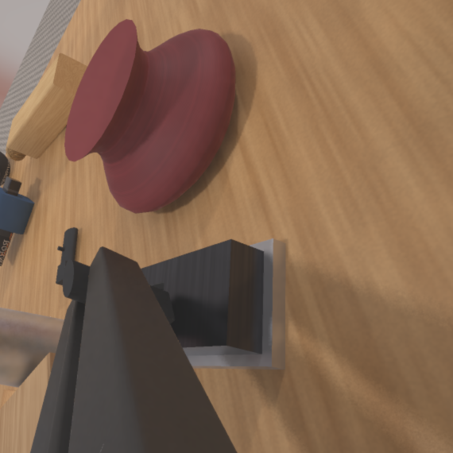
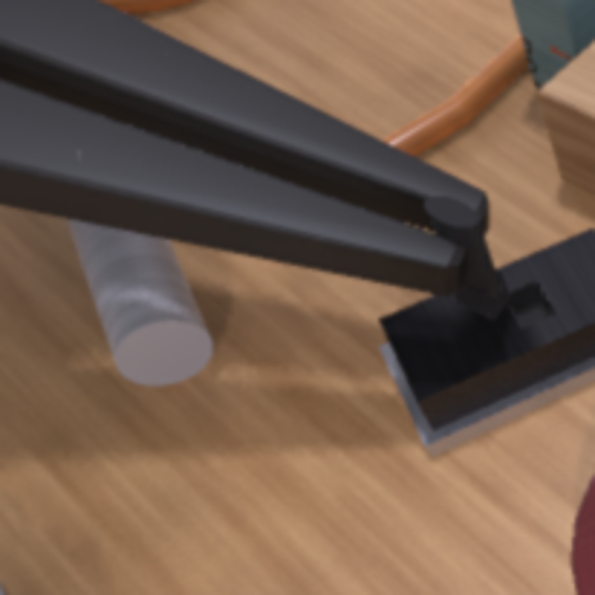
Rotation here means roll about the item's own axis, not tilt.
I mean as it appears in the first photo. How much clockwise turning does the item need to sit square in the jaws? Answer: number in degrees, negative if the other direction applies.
-16
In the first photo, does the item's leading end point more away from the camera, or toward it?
away
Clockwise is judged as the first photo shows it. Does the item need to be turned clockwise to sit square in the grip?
no
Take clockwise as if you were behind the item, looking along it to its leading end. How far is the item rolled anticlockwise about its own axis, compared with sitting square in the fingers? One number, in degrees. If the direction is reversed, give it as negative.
-16
